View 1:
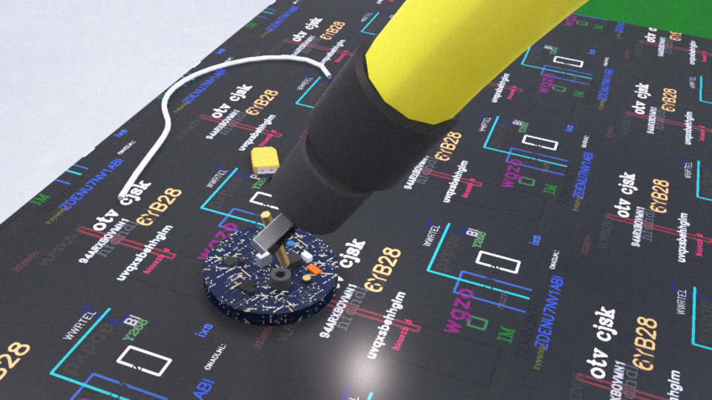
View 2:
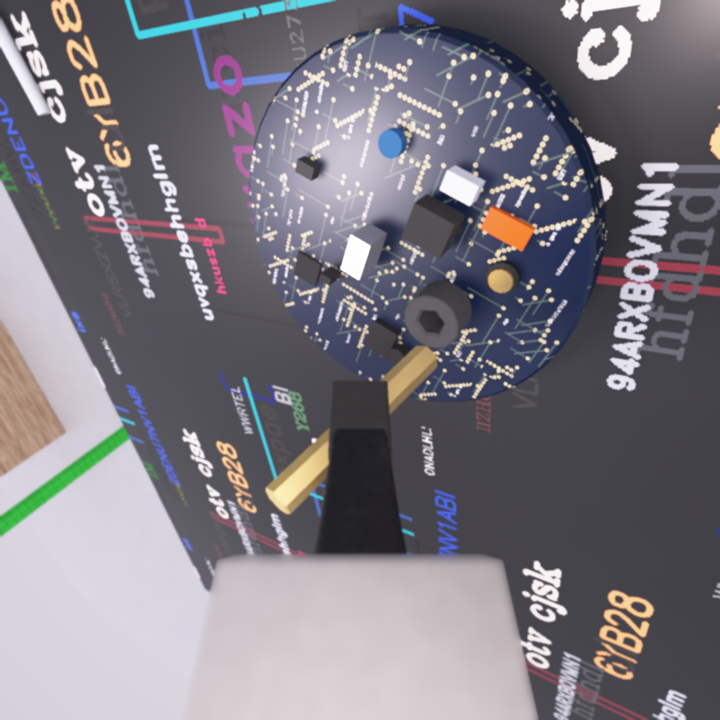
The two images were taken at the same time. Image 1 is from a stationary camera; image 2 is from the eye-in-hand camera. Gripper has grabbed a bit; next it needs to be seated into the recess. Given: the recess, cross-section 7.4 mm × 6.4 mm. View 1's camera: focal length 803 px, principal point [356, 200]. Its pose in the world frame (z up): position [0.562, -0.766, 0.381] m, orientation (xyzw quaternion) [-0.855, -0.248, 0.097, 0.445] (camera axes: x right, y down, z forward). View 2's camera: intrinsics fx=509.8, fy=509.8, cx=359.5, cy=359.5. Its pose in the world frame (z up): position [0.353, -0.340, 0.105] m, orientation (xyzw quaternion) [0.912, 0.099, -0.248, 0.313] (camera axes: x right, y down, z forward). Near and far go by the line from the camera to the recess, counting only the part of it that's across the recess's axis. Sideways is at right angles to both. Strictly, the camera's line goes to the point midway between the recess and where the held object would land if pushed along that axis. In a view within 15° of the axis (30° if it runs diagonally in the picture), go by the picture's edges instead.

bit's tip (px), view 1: [285, 264]
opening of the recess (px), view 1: [280, 273]
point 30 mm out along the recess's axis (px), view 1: [280, 240]
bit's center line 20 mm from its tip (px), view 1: [277, 244]
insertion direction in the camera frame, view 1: [-0.05, 0.81, 0.59]
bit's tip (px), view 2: [427, 355]
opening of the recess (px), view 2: [430, 323]
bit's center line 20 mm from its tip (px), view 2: [371, 409]
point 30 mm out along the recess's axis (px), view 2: [371, 389]
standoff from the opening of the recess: 11.6 mm
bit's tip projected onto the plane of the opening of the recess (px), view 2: [447, 331]
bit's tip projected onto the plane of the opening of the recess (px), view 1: [285, 276]

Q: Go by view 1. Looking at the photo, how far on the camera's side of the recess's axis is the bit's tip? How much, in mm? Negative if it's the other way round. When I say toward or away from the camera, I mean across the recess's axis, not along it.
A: 3.3

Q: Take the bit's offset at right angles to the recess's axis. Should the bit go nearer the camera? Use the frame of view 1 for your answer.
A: No

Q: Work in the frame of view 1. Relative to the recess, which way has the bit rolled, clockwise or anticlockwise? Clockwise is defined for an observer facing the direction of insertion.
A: anticlockwise

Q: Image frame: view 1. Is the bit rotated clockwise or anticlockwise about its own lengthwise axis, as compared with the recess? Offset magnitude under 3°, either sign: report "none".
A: anticlockwise

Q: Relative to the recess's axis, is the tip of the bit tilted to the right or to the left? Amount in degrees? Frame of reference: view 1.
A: 16° right

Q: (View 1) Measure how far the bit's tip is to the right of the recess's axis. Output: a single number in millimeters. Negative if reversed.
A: 3.6

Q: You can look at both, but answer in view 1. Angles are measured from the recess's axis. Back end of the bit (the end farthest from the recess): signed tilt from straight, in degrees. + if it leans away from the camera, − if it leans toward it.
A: -3°
